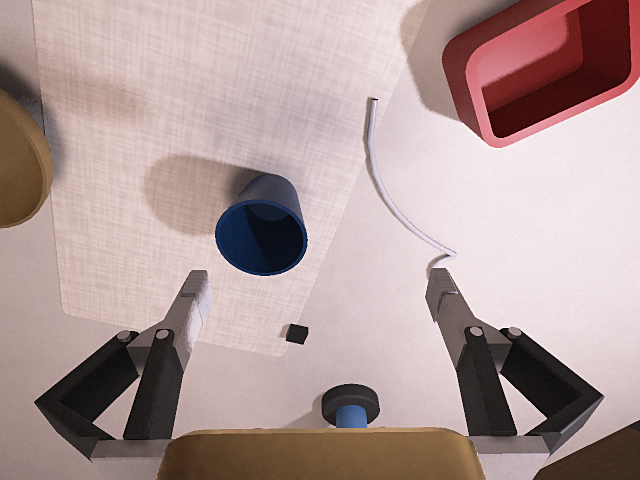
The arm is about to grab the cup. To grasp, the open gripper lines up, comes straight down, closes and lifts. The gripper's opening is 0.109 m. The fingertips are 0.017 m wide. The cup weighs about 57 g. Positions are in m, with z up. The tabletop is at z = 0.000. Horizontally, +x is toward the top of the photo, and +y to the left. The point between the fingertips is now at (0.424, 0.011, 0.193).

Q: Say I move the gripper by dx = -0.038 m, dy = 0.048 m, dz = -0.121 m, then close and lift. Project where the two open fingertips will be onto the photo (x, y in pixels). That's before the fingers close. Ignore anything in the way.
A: (195, 223) and (325, 222)

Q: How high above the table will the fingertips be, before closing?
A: 0.072 m

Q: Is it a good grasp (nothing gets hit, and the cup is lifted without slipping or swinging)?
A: Yes
